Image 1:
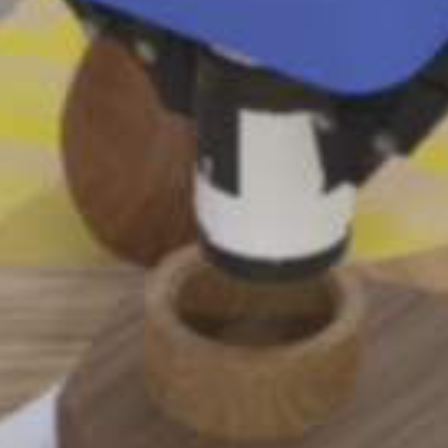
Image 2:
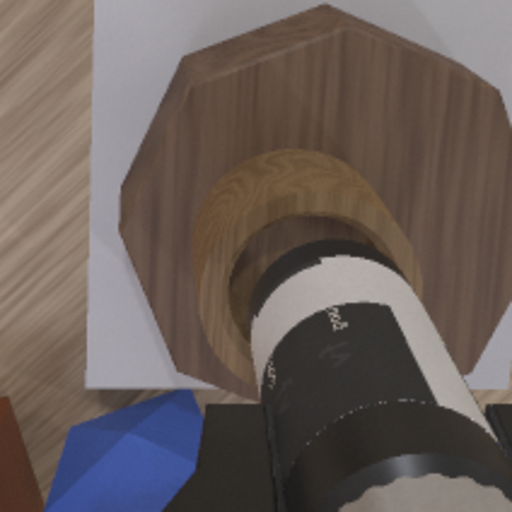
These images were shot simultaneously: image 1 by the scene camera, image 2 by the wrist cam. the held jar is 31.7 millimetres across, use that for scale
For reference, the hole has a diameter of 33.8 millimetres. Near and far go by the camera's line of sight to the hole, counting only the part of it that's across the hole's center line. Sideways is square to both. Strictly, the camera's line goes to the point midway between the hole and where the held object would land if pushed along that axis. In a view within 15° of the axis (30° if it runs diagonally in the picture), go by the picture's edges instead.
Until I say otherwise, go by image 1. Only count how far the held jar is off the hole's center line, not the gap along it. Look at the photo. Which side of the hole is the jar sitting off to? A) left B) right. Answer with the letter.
B
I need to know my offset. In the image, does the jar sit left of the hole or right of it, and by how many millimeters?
Right of it, 3.3 mm
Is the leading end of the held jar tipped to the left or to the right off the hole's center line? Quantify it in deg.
1° right
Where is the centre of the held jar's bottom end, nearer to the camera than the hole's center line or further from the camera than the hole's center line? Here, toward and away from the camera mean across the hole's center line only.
further
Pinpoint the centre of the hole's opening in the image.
(255, 295)
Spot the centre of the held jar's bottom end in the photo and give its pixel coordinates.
(273, 247)
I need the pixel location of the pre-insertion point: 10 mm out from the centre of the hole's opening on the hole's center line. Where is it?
(257, 255)
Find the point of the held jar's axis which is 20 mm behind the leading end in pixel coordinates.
(275, 164)
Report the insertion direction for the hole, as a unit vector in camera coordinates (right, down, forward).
[-0.07, 0.84, 0.53]
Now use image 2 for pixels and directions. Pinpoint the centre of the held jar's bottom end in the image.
(329, 310)
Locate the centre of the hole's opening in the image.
(311, 297)
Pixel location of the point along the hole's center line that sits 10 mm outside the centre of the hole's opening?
(323, 330)
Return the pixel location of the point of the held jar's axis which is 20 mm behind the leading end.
(358, 390)
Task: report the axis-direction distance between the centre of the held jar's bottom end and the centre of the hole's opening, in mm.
10.3
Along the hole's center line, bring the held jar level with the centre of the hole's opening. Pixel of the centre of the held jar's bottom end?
(315, 277)
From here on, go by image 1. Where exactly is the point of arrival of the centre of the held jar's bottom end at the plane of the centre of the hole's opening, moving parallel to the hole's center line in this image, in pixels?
(271, 288)
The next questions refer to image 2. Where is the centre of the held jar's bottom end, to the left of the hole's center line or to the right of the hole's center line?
right
